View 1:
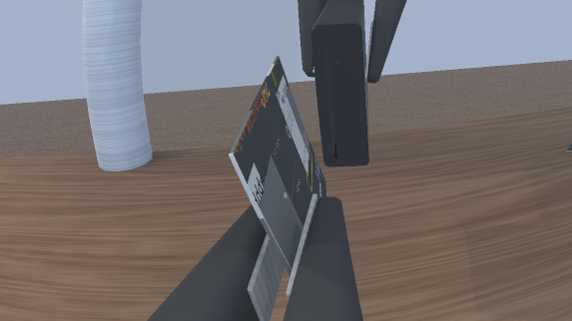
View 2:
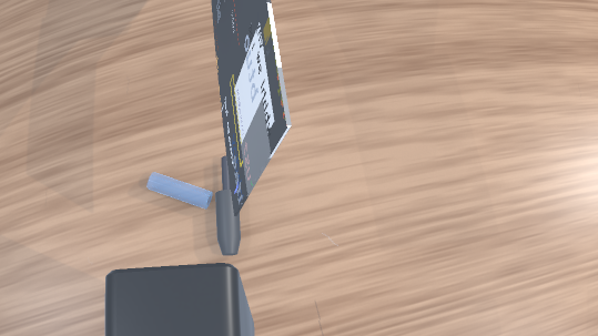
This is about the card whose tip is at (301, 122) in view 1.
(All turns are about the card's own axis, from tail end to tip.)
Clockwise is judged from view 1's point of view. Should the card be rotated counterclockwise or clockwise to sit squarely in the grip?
clockwise
